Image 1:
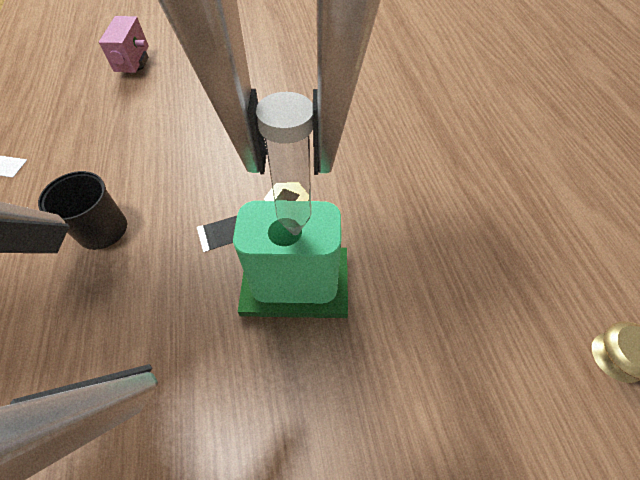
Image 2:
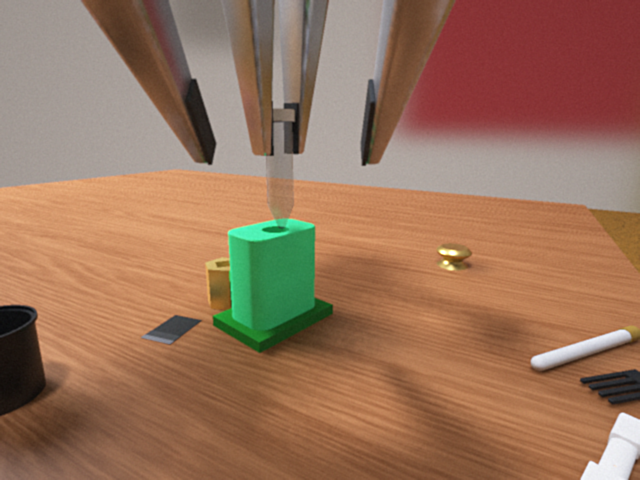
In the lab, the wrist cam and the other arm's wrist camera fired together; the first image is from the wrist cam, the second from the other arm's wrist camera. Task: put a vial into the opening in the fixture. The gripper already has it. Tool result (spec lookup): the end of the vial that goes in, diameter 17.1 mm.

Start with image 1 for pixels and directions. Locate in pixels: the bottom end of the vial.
[295, 231]
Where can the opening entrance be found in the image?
[284, 231]
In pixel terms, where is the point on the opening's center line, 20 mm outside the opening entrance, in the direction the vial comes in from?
[281, 208]
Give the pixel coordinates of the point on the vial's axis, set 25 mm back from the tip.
[292, 199]
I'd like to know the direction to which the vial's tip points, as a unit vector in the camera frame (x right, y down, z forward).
[-0.01, 0.56, 0.83]
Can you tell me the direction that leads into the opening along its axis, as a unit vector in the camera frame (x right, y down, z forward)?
[0.00, 0.52, 0.85]
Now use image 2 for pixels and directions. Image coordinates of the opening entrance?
[275, 229]
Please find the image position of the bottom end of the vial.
[281, 227]
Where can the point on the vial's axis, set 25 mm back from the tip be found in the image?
[280, 189]
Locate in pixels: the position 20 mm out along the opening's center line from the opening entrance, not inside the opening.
[274, 199]
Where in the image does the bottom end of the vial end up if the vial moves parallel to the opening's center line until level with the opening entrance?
[281, 228]
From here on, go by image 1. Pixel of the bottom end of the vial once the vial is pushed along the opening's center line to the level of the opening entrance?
[295, 232]
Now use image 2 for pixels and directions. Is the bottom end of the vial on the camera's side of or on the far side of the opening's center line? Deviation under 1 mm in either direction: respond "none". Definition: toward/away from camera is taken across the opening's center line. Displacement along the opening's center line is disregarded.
Far side
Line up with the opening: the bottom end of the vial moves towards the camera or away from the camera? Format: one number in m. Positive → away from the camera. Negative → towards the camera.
-0.0036
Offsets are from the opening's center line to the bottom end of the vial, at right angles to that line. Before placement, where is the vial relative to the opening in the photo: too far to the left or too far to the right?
It's too far to the right.
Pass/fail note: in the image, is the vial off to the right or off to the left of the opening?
Off to the right
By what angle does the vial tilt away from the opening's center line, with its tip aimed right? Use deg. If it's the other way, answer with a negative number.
1
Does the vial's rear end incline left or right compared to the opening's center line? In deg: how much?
1 degree left
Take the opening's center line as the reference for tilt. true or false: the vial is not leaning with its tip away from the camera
true
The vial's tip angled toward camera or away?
toward
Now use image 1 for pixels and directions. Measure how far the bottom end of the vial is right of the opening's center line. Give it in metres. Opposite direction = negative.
0.0054
